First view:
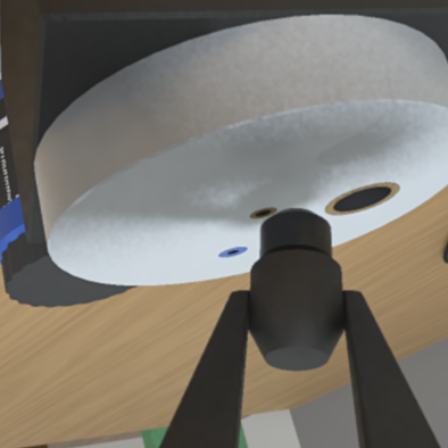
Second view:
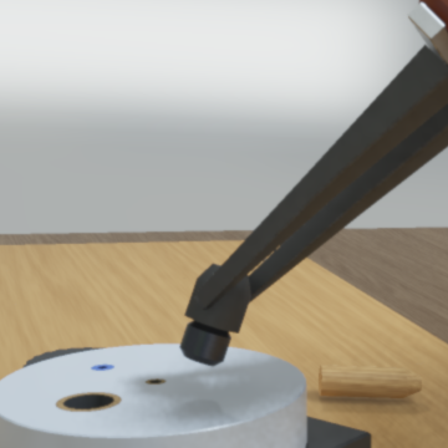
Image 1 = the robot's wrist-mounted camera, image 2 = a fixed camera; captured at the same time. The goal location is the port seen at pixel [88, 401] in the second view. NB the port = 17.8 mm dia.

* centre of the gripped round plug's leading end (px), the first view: [295, 221]
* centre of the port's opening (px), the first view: [362, 199]
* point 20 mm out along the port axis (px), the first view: [383, 263]
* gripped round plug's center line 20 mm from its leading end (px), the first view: [296, 296]
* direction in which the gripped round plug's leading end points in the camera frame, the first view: [0.00, -0.83, 0.56]
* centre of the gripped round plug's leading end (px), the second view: [199, 360]
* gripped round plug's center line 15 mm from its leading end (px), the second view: [212, 321]
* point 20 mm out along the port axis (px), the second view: [87, 345]
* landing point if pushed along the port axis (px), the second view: [199, 391]
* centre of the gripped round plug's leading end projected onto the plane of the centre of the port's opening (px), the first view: [283, 179]
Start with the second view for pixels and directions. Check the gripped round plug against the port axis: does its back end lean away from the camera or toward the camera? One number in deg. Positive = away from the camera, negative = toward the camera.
6
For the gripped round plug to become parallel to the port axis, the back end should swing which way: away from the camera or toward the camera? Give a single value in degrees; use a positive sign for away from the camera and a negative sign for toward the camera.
-6
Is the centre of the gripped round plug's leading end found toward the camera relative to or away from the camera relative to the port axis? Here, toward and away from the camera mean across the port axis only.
away
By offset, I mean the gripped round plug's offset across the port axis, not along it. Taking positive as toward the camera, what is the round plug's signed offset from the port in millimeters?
-5 mm
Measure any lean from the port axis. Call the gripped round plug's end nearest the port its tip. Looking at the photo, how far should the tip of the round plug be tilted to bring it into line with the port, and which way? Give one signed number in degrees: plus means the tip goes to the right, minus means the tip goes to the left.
20°
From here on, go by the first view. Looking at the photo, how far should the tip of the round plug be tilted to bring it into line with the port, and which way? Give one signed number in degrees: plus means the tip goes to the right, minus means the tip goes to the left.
-12°
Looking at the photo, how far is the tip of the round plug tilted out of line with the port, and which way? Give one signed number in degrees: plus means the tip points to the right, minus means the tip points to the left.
12°
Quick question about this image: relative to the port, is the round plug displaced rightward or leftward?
It's displaced leftward.
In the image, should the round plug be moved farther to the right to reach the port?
Yes
